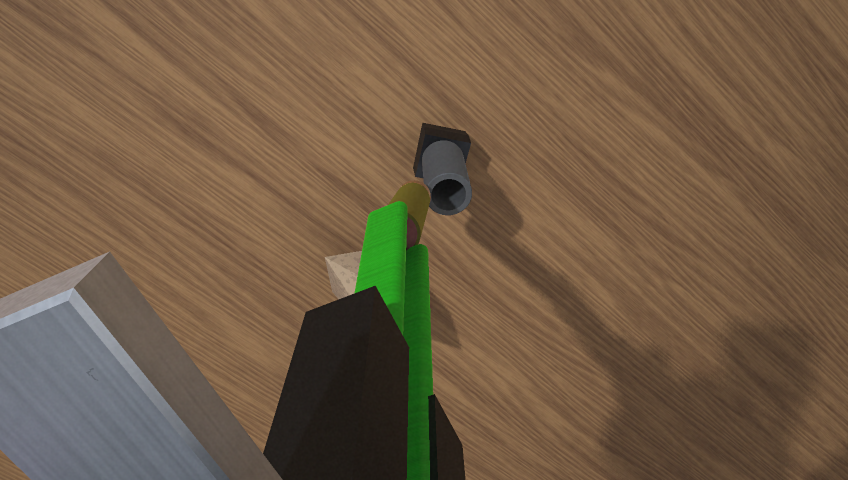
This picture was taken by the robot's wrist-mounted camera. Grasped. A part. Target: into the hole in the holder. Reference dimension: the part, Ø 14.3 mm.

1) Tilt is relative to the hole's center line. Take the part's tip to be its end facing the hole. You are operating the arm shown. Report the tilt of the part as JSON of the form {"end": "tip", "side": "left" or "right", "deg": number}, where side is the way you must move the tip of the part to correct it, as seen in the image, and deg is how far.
{"end": "tip", "side": "left", "deg": 3.0}
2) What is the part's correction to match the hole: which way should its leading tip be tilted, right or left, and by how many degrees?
Left, 3.0 degrees
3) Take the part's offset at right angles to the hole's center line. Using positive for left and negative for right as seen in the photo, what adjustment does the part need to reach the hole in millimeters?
-15 mm
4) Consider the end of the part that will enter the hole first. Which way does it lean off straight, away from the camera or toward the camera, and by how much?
Away from the camera, 18.9°
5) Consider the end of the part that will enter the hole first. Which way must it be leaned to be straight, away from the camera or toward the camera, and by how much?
Toward the camera, 18.9°
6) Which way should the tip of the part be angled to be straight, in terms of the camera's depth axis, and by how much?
Toward the camera, 18.9°
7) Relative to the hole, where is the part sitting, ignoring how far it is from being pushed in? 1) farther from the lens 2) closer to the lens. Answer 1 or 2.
2
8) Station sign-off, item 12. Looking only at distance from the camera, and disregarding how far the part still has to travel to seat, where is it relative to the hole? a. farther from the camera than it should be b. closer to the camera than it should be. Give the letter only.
b
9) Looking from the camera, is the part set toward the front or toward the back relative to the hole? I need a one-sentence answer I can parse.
It is set toward the front.
